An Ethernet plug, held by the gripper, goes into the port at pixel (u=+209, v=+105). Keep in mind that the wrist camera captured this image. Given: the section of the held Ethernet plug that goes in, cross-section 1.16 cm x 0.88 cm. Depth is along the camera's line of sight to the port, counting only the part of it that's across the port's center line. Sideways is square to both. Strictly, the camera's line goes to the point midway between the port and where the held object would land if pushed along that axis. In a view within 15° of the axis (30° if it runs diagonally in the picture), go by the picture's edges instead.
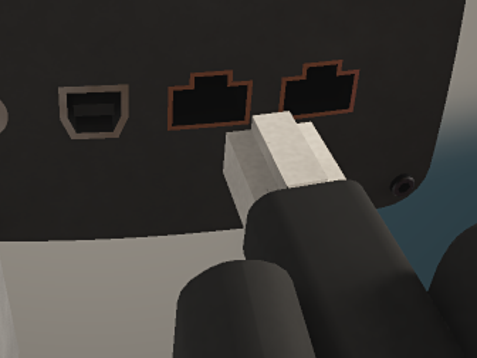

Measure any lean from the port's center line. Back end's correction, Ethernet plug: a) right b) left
b
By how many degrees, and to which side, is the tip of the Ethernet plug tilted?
2.1° to the left
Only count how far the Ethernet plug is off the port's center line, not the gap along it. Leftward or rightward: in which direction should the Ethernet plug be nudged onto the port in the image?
Leftward
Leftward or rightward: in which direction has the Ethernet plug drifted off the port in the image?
Rightward
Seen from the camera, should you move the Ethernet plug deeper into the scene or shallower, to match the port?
Deeper
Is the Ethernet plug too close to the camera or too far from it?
Too close
